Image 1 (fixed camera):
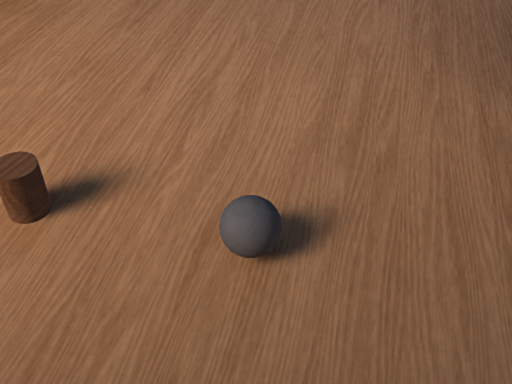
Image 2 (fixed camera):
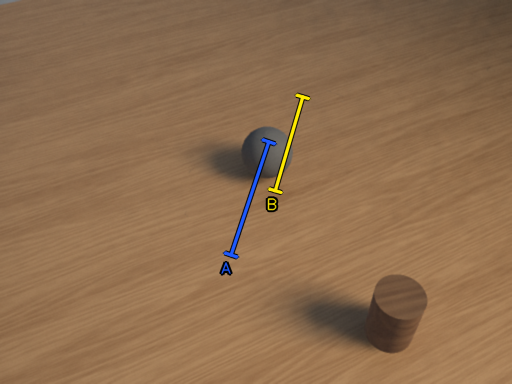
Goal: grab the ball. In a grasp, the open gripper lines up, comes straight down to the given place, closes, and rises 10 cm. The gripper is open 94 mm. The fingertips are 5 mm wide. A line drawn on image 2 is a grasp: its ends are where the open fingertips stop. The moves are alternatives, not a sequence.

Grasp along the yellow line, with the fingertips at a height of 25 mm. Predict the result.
A finger catches its edge, and pushes it aside.

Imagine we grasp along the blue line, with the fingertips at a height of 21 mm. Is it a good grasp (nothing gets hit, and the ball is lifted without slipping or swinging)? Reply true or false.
false
